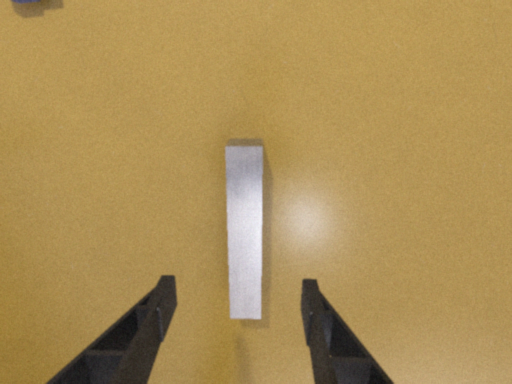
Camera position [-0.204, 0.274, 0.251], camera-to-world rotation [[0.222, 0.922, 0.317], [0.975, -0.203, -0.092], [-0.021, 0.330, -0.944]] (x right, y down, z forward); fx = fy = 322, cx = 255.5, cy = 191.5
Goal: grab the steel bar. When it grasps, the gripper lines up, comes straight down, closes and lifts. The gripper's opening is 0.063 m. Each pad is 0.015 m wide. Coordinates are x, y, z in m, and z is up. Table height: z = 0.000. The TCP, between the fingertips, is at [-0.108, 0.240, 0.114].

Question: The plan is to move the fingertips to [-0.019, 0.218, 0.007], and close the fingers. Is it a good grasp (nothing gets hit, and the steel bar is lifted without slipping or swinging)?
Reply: No.

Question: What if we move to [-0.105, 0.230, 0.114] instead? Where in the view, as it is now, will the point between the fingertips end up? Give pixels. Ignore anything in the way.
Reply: [220, 299]

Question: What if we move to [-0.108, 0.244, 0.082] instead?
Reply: [249, 257]
